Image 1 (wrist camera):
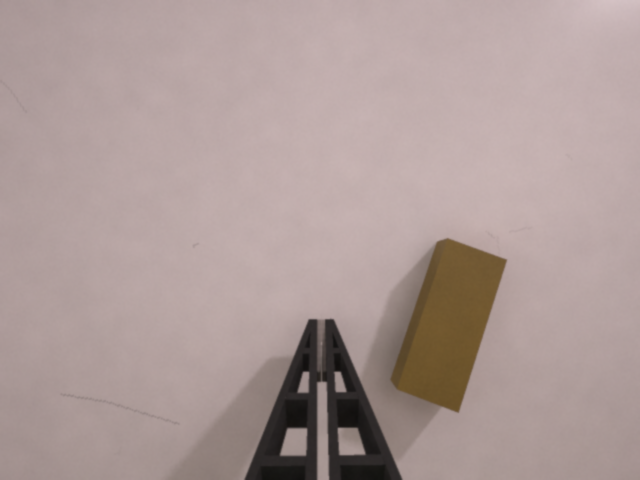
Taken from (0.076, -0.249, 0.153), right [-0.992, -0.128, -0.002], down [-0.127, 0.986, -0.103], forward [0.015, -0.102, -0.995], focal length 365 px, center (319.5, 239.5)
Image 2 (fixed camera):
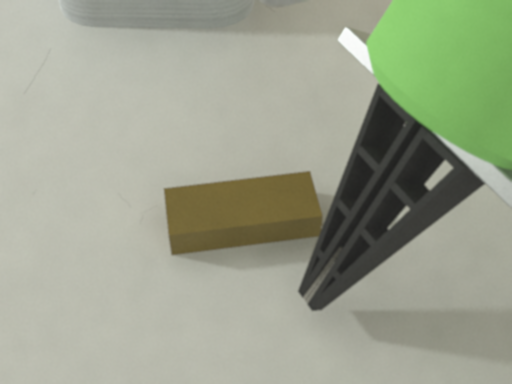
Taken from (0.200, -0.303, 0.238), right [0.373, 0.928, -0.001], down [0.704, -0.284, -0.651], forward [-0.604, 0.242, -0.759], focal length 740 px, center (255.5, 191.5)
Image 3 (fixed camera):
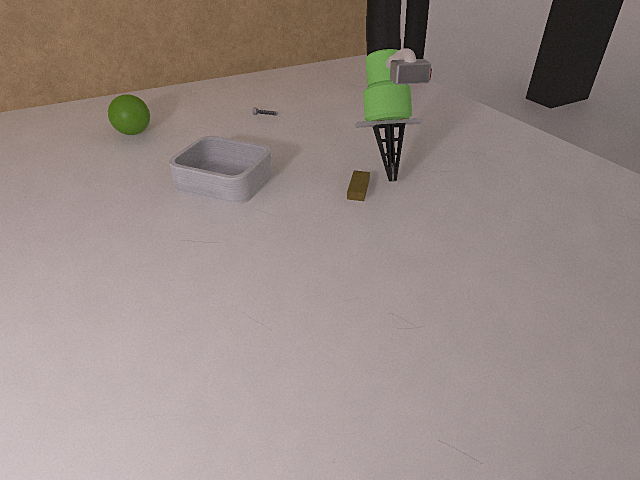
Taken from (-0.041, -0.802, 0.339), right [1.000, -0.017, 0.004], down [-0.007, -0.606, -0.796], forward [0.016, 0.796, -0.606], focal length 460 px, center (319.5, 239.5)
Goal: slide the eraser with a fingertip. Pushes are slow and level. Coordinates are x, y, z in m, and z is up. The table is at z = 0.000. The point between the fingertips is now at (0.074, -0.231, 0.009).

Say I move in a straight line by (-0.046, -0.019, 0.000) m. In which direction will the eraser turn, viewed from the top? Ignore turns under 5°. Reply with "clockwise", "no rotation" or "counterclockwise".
clockwise

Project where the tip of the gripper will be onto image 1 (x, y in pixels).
(444, 290)

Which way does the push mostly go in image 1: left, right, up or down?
right

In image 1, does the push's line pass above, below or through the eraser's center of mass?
Above it
